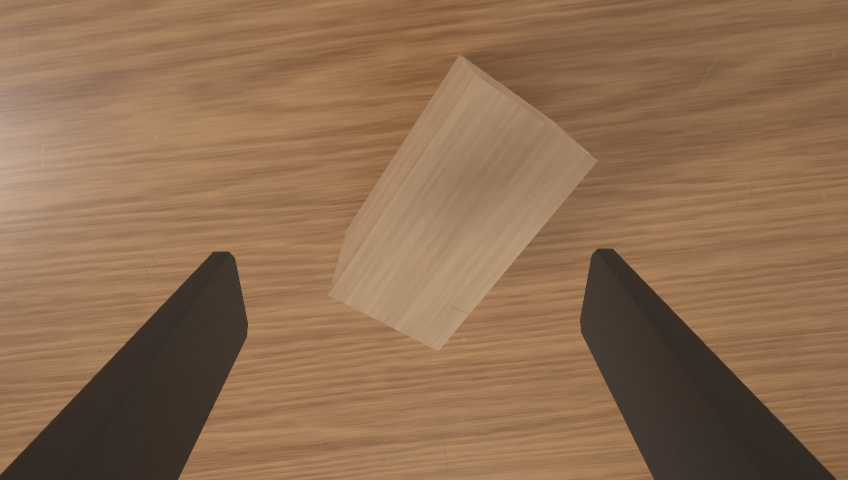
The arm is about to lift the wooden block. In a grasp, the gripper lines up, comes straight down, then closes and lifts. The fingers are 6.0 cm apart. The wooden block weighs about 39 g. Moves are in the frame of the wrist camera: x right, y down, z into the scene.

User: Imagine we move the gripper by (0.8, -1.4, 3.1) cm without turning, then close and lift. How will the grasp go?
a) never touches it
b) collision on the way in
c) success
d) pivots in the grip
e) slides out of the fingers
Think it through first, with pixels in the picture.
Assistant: Open fingertips: (324, 218) and (576, 217)
Their height above the table: 2.6 cm
Way in: clear.
The fingers overlap it by 0.9 cm from their tips.
Width at the pads: 4.7 cm
Once gripped, the pads press on it head-on.
Weight: about 39 g
Center of mass: (449, 201), 0.1 cm horizontally from the middle of where it's gripped
The pads can hold that.
Answer: c

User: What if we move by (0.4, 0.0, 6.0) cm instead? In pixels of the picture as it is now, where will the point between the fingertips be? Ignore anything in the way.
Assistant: (433, 269)
